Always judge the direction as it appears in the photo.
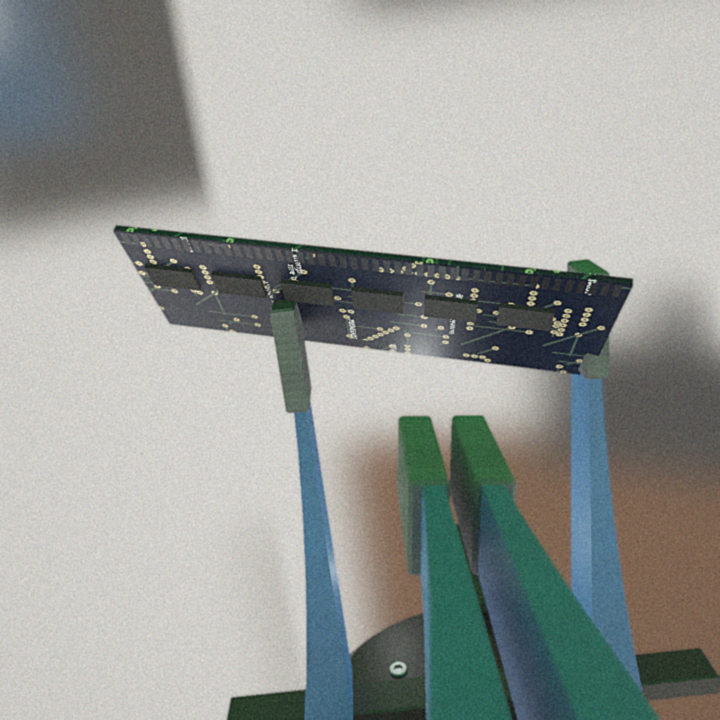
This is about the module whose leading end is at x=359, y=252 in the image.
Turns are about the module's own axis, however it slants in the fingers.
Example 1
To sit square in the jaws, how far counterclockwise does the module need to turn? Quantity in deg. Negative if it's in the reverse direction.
15
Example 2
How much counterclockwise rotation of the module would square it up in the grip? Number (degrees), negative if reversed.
15
